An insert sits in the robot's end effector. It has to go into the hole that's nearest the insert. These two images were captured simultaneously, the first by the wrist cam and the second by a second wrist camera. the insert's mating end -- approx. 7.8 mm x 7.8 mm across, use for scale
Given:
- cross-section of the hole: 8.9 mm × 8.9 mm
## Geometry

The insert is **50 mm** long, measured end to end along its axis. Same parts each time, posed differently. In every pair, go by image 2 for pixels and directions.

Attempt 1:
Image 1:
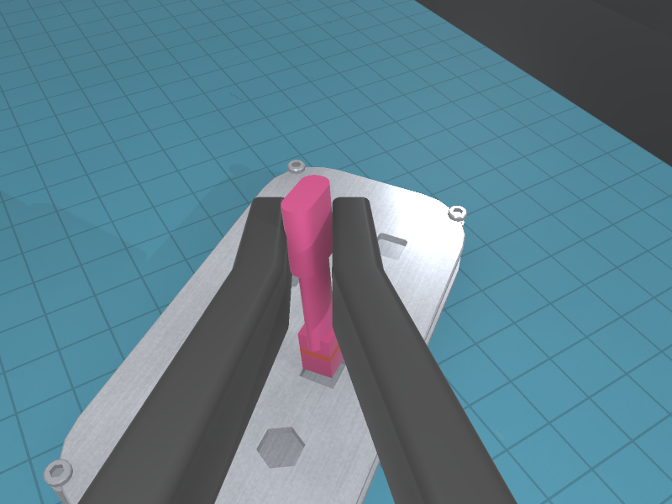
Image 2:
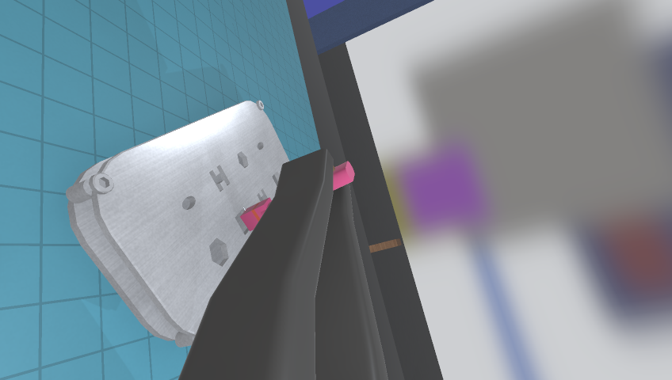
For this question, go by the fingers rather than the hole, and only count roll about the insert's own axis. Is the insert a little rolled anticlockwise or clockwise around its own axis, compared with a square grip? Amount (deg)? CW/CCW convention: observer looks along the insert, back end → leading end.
Clockwise, 25 degrees
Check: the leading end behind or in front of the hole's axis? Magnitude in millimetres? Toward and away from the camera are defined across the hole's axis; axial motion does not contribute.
Behind, 0.5 mm
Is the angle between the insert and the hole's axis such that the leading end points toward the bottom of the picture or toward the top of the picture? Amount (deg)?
Down, 7 degrees
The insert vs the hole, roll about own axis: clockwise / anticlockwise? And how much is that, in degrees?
Clockwise, 1 degree
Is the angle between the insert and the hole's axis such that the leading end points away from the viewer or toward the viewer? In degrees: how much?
Toward, 1 degree

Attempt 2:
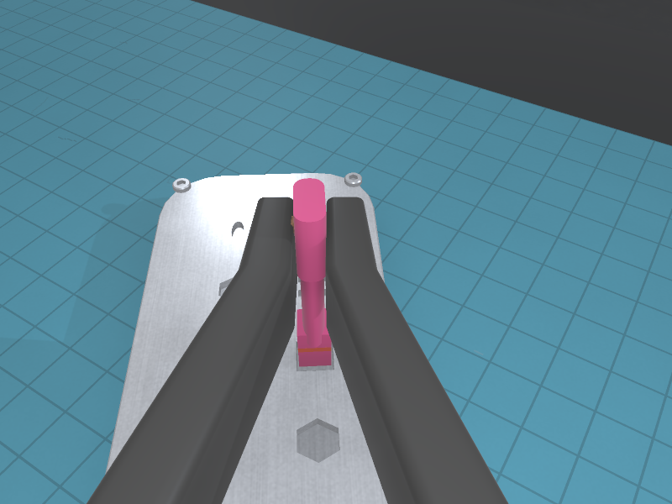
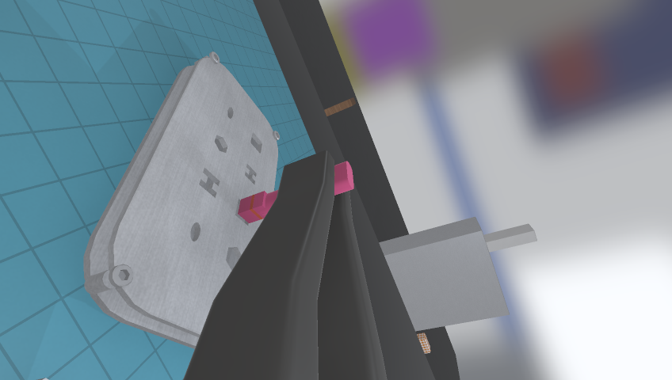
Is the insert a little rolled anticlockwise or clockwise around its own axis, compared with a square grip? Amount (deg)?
Anticlockwise, 3 degrees
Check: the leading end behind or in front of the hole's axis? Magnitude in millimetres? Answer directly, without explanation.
Behind, 0.2 mm
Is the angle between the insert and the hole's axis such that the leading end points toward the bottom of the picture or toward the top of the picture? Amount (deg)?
0 degrees
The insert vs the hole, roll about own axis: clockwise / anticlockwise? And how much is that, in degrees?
0 degrees
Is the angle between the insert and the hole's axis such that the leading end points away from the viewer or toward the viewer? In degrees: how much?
0 degrees

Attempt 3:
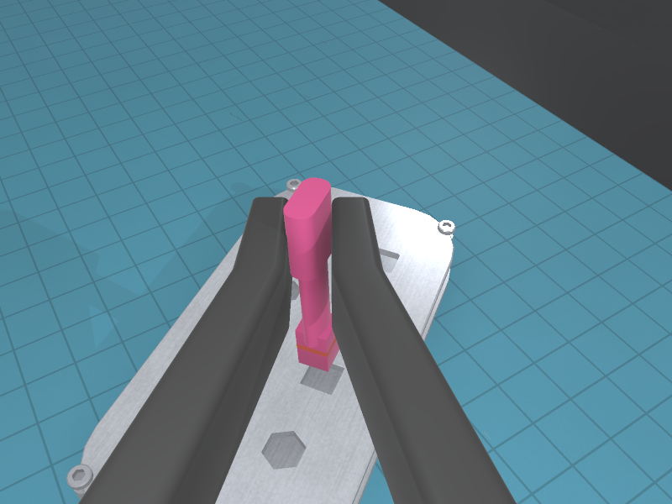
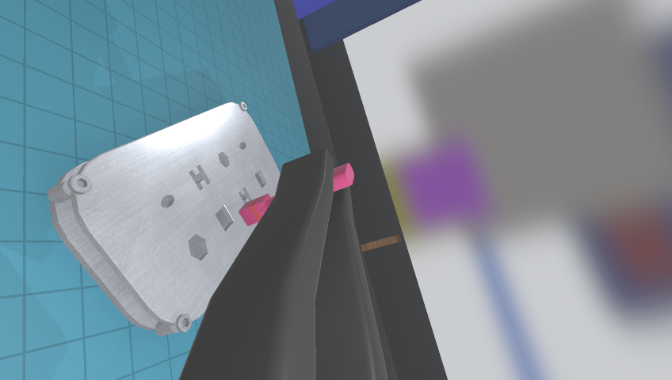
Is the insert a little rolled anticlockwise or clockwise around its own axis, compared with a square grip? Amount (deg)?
Clockwise, 22 degrees
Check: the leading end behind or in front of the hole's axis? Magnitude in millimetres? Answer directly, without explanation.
In front, 2.3 mm
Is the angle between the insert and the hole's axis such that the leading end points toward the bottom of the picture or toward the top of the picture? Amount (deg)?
Down, 2 degrees
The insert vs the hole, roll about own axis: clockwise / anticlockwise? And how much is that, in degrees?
Anticlockwise, 1 degree
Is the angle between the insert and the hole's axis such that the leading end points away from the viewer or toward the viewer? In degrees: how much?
0 degrees

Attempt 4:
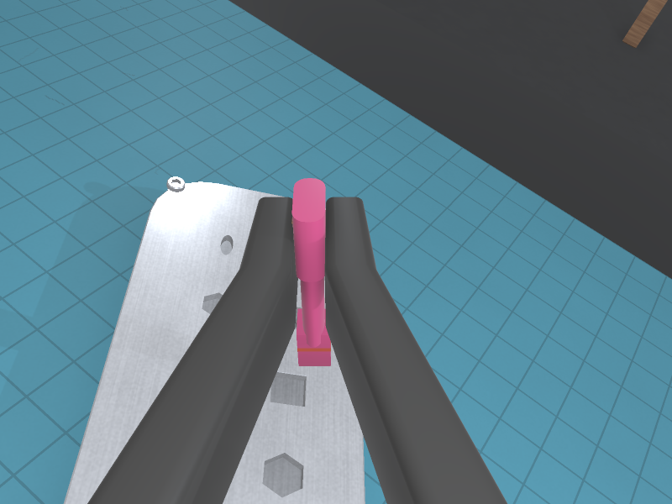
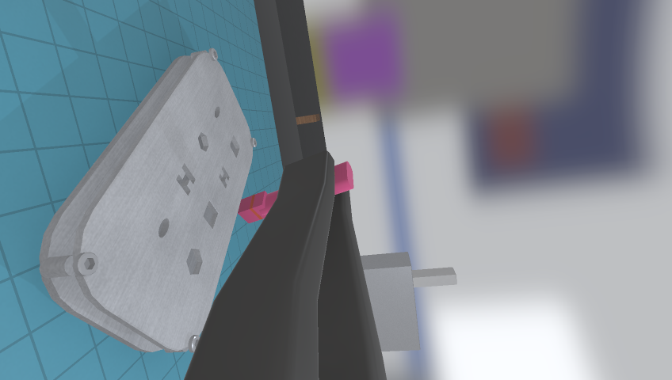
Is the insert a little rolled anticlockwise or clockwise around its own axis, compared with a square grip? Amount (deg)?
0 degrees
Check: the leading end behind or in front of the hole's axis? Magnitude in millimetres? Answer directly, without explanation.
Behind, 4.7 mm
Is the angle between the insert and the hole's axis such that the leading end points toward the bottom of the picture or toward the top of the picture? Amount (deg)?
Down, 11 degrees
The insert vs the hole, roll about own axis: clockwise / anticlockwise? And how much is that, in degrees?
0 degrees
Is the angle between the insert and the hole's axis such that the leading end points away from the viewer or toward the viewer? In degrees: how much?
Away, 10 degrees
